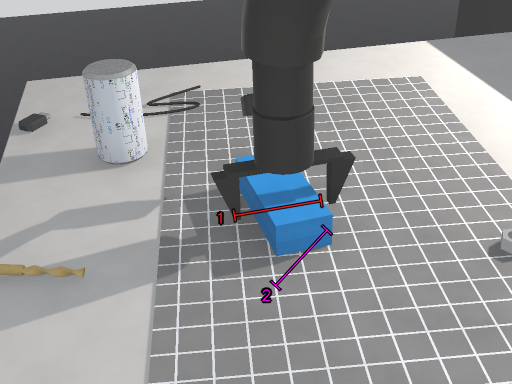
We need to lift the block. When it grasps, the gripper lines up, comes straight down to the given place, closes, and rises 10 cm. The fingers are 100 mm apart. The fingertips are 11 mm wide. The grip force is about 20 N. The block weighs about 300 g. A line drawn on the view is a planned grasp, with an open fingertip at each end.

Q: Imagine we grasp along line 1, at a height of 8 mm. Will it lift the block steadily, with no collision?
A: Yes.
